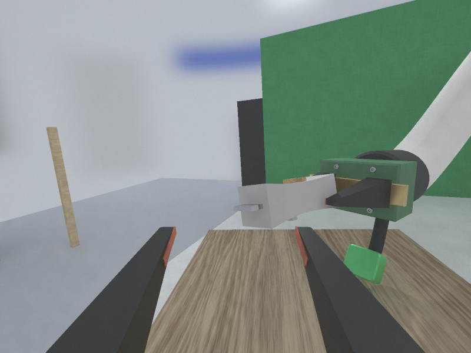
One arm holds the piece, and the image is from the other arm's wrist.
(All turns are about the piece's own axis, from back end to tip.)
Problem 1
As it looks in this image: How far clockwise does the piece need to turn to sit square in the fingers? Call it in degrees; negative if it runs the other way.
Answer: 12.1
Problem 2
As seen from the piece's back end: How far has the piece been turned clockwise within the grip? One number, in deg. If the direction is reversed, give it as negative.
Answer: 12.1
